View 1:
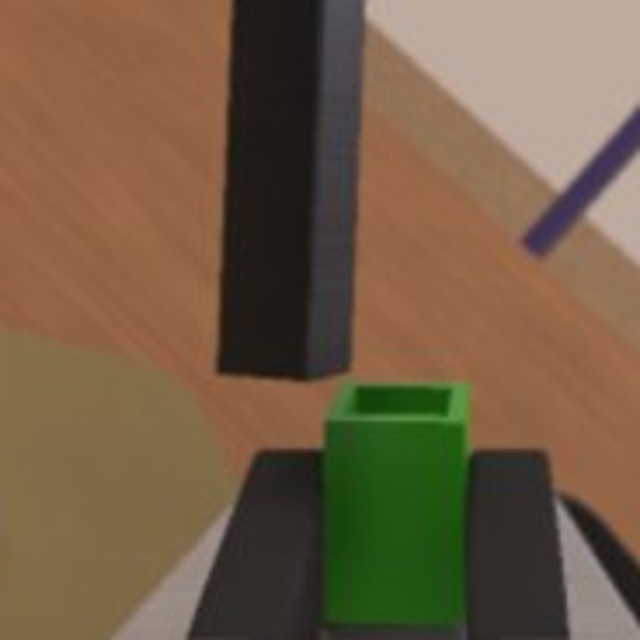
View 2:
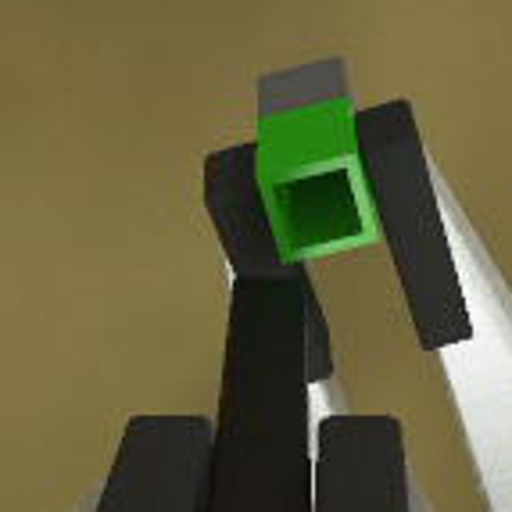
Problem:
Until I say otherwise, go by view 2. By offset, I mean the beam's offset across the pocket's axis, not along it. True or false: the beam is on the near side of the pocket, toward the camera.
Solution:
False
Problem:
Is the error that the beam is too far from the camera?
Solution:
Yes
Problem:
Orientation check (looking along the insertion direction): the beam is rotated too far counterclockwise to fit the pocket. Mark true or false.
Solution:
False
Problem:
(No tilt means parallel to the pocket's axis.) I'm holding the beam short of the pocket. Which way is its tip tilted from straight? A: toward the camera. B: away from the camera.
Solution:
B
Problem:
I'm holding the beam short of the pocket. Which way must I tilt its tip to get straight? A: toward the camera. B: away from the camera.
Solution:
A
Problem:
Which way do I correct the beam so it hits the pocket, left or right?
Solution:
right
